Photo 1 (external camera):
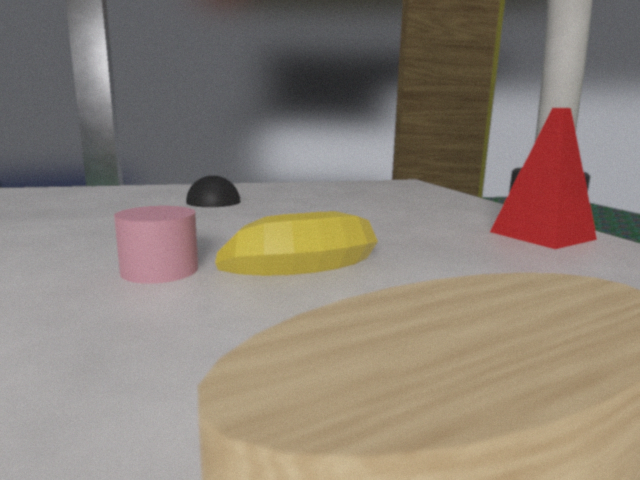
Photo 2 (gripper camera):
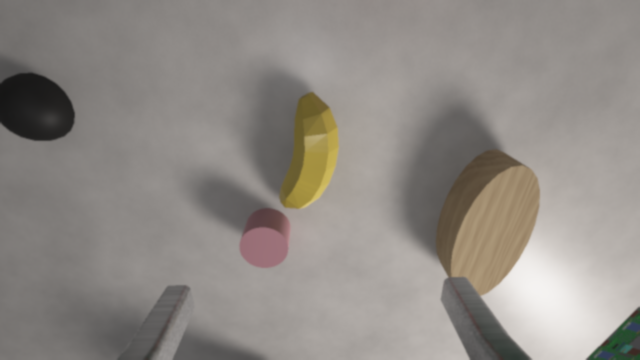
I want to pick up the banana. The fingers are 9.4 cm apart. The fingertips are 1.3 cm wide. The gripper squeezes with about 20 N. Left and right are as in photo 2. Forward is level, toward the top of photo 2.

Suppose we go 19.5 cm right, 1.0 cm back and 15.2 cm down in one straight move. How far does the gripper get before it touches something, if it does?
About 22.0 cm
